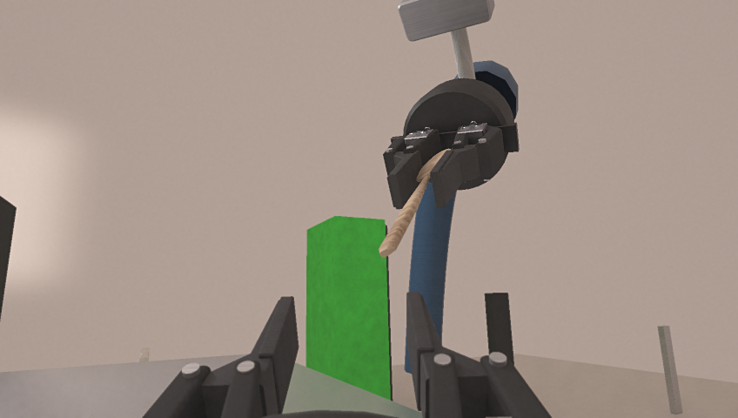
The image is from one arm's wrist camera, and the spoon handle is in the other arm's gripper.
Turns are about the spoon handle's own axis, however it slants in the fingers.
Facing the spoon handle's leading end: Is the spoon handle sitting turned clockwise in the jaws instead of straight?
no
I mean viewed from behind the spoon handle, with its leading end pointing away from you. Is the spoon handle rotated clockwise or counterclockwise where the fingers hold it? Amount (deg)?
clockwise, 27 degrees
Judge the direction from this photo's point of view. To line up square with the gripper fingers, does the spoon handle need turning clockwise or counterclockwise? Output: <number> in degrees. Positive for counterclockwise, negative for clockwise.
-27
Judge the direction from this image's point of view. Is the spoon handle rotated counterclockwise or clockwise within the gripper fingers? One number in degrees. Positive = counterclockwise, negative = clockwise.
+27
